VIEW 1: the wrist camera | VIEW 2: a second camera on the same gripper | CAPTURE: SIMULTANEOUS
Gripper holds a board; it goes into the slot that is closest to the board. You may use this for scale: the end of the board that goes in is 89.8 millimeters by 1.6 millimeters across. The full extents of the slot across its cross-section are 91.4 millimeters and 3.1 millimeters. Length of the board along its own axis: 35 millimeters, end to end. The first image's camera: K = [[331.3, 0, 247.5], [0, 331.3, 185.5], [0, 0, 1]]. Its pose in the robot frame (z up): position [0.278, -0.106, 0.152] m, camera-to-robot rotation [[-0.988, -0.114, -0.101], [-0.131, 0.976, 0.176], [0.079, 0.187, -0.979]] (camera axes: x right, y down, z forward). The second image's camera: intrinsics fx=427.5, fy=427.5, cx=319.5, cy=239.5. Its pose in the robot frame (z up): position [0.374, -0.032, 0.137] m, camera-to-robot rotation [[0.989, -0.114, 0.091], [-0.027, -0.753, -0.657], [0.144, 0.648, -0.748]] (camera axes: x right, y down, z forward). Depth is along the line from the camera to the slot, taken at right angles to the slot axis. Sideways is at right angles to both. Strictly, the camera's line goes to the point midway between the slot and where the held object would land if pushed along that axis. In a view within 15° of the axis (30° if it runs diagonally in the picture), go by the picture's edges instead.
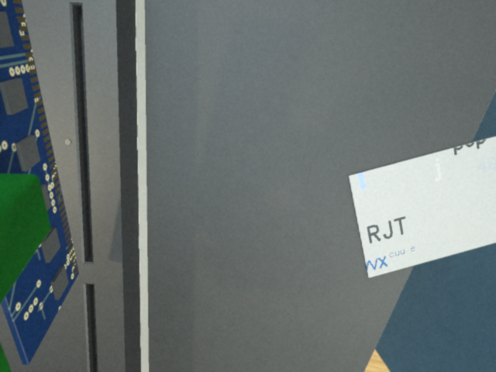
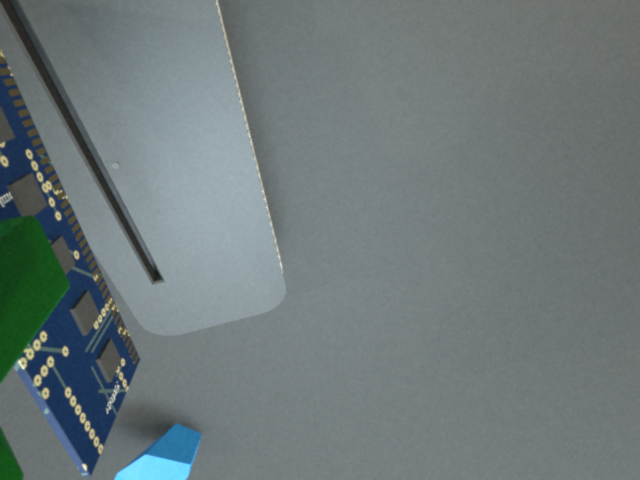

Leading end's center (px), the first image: x=51, y=152
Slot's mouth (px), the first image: x=82, y=142
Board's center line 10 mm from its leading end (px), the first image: x=34, y=165
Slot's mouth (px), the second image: x=97, y=169
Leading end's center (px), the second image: x=71, y=212
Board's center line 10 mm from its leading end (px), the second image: x=50, y=230
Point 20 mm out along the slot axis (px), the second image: x=83, y=211
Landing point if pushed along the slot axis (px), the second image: x=87, y=165
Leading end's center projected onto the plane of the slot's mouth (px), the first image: x=87, y=147

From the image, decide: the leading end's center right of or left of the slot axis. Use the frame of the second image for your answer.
Left

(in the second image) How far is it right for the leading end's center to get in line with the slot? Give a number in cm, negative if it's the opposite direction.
0.24

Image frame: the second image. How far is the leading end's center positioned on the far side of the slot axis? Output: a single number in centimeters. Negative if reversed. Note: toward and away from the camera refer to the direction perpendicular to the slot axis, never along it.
-0.03

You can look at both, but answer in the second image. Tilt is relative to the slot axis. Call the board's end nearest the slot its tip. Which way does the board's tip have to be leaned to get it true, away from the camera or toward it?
Toward

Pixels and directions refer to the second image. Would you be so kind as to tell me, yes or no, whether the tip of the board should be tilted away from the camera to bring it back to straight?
No

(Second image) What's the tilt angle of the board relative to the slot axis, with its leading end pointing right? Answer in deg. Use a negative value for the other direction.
14

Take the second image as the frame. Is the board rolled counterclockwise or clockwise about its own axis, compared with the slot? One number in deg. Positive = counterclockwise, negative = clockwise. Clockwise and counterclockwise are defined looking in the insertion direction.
0
